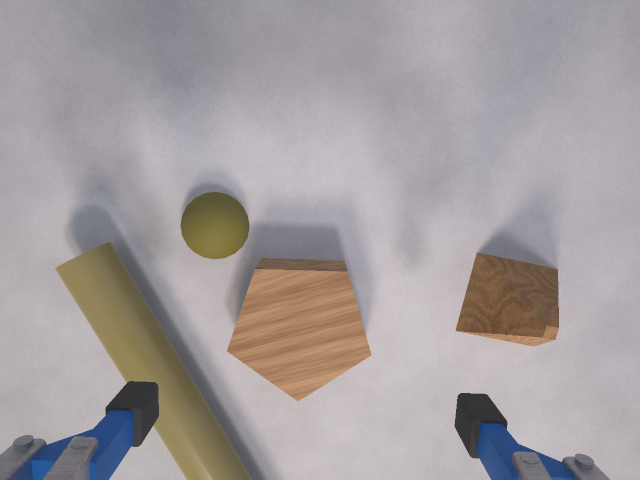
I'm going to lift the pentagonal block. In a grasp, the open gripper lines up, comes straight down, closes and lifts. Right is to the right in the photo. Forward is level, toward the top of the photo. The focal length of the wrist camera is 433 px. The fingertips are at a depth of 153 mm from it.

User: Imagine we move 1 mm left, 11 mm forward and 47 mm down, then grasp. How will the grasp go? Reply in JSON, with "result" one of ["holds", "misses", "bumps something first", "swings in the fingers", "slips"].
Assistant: {"result": "holds"}

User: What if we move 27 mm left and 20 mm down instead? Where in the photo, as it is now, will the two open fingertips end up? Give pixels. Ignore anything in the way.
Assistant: (109, 373) and (372, 383)

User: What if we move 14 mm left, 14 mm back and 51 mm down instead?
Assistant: (171, 370) and (391, 378)

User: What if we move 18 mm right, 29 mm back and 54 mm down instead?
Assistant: (240, 395) and (454, 402)

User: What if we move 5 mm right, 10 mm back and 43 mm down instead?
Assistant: (204, 370) and (434, 378)

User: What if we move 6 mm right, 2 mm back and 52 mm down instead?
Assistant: (211, 345) and (433, 353)

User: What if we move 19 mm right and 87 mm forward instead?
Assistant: (201, 149) and (529, 162)
